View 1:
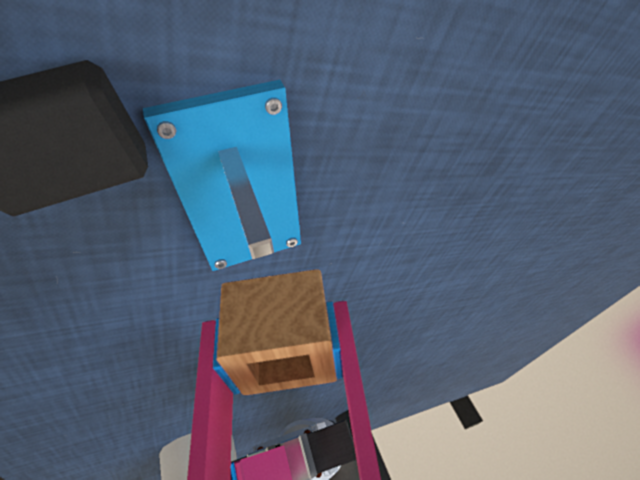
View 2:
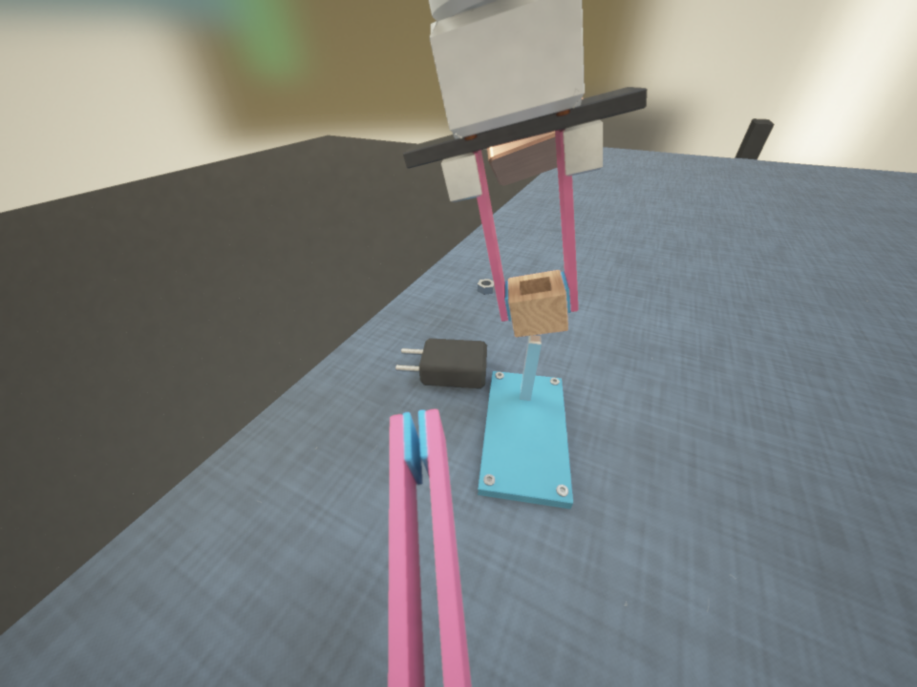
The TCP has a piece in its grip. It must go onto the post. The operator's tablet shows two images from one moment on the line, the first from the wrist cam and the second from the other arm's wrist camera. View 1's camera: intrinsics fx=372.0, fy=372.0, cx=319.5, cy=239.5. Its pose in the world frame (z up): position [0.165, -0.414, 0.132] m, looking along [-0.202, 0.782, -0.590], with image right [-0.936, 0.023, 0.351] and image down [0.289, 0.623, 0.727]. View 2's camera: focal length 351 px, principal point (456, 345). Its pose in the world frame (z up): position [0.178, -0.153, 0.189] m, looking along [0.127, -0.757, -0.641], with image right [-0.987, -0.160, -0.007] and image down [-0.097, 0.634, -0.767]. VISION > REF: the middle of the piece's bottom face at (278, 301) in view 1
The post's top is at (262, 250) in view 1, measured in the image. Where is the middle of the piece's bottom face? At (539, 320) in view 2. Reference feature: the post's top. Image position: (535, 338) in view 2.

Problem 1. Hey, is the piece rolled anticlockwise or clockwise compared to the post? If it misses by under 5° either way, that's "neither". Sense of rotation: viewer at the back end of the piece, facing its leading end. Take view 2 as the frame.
neither

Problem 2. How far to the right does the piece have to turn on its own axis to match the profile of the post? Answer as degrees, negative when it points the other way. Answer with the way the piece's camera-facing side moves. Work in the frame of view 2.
-3

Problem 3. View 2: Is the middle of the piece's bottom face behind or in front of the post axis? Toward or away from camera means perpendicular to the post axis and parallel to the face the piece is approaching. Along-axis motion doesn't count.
in front

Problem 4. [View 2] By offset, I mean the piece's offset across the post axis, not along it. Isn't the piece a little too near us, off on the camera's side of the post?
Yes
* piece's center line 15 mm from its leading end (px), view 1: (281, 348)
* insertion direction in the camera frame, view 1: [-0.35, -0.73, 0.59]
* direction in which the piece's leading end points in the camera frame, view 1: [-0.12, -0.75, 0.65]
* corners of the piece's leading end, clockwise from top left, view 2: (513, 310), (562, 303), (568, 331), (514, 337)
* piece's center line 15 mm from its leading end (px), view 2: (536, 296)
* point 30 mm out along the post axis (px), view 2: (542, 294)
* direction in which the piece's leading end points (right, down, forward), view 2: [0.24, 0.79, 0.57]
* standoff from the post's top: 16.6 mm
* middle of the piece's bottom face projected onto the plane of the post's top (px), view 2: (535, 343)
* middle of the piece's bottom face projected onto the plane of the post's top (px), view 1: (264, 259)

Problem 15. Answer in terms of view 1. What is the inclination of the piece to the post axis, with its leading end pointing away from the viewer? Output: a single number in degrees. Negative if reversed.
3
